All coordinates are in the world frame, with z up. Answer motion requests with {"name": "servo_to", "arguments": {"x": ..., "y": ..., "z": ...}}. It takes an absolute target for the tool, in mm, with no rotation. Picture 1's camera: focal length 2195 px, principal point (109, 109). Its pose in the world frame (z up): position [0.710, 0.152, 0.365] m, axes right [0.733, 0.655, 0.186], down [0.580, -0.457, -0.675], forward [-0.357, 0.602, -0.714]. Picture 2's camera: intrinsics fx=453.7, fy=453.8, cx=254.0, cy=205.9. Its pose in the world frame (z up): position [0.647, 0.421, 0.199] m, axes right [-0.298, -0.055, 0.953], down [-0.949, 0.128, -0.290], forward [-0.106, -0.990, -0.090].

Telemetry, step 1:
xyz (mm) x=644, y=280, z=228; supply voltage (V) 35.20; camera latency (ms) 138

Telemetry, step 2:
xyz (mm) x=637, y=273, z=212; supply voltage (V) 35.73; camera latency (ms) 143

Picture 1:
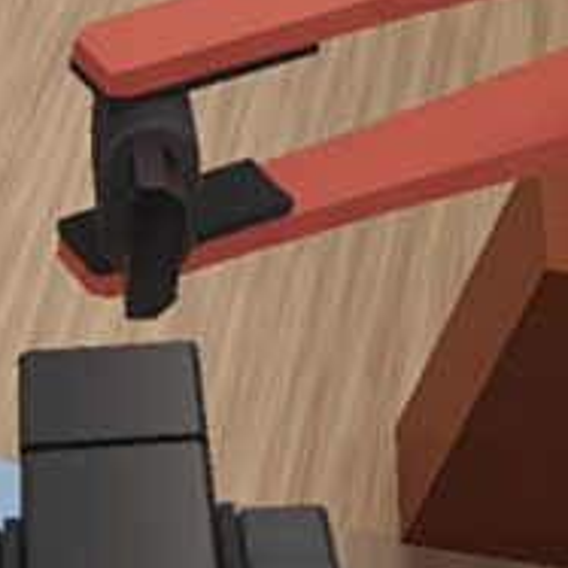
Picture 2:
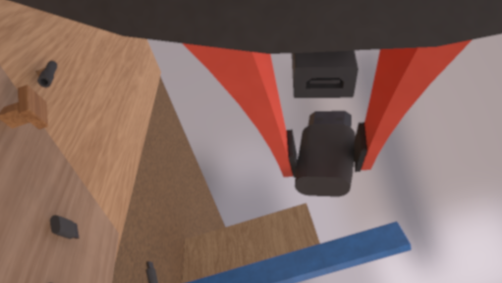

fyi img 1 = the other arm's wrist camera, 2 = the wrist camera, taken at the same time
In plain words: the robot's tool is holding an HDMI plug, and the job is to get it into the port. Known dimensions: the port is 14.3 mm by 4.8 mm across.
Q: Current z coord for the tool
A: 212 mm

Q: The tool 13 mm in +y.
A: {"name": "servo_to", "arguments": {"x": 637, "y": 286, "z": 212}}

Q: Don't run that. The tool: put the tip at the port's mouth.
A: {"name": "servo_to", "arguments": {"x": 650, "y": 252, "z": 216}}

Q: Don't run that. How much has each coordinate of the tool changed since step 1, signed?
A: x=-7, y=-7, z=-16
